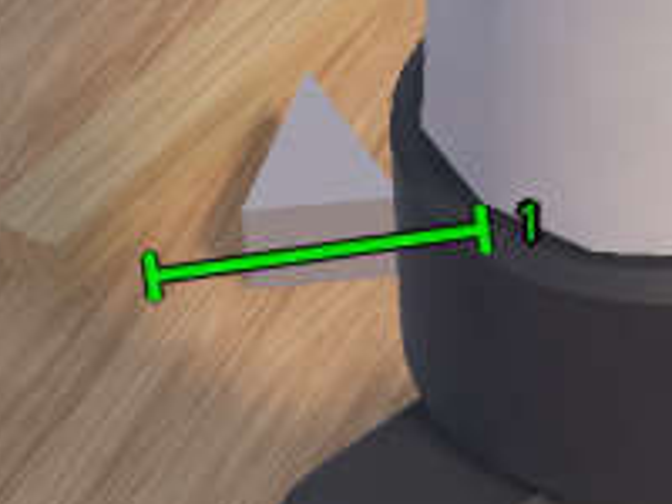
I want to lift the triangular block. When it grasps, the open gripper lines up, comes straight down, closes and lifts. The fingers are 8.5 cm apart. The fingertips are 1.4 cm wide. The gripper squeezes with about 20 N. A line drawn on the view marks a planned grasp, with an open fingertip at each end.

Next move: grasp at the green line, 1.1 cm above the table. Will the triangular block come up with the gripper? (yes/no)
yes
